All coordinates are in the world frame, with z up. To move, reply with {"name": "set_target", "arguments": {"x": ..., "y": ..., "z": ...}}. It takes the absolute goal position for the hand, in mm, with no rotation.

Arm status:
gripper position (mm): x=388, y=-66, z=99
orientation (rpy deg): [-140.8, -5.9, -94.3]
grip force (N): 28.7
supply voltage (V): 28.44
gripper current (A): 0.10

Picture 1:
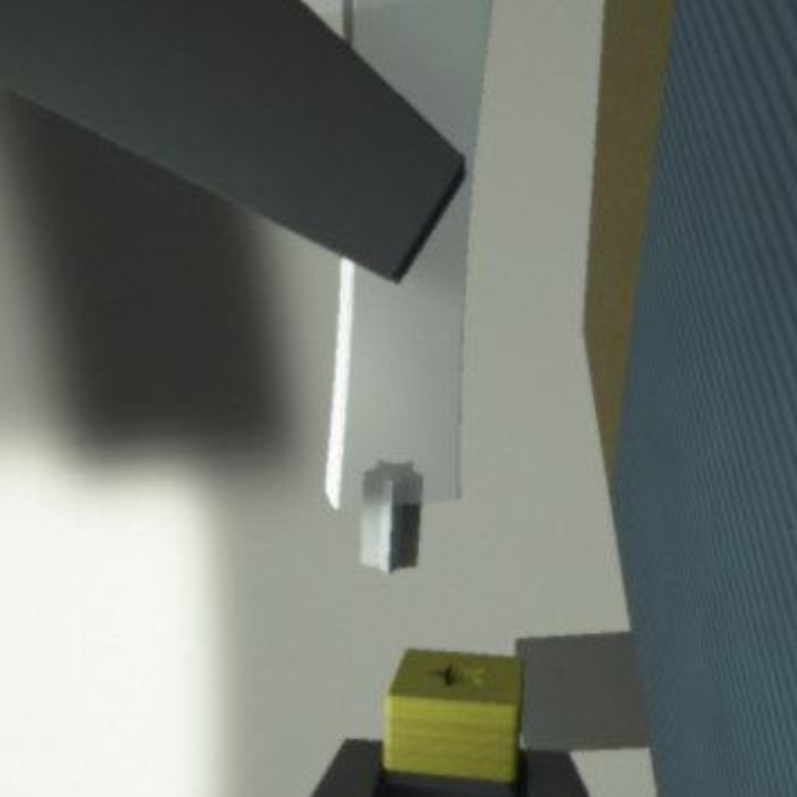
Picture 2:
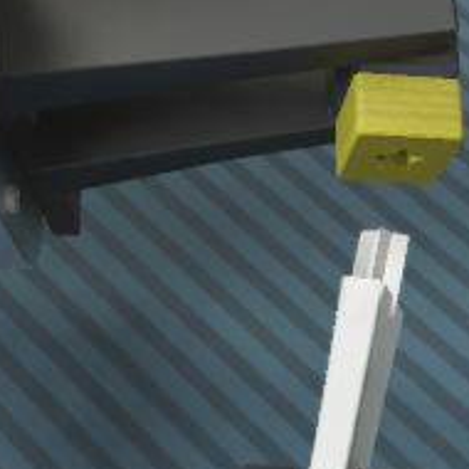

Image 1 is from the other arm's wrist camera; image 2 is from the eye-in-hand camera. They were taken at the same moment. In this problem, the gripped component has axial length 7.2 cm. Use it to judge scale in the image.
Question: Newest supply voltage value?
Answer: 28.44 V

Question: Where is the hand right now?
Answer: x=388, y=-66, z=99
